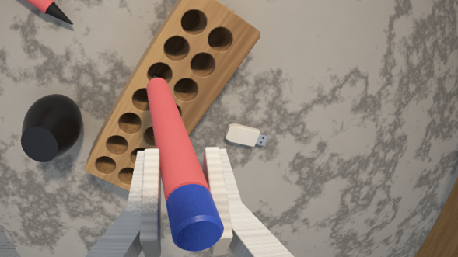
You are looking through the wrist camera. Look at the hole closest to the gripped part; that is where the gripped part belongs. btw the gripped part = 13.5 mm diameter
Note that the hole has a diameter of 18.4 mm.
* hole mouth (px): (159, 74)
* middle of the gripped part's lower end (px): (154, 76)
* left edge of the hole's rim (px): (147, 75)
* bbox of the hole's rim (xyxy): [147, 62, 172, 86]
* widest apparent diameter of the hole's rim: 25 px
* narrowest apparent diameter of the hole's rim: 24 px
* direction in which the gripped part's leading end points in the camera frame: [-0.15, -0.51, 0.85]
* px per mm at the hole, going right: 1.4
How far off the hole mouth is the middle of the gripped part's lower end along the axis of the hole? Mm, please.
Hard to tell at this size: about 0 to 13 mm. A closer look would help.
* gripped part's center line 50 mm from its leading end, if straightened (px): (153, 101)
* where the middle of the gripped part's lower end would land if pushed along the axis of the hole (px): (154, 73)
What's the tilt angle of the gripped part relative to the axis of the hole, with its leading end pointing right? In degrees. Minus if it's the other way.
-5
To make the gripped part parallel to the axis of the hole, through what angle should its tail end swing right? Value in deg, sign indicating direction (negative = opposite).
-5
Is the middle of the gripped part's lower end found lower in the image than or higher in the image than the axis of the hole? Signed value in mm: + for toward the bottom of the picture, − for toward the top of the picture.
-1.0
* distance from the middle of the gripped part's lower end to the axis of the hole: 4.0 mm
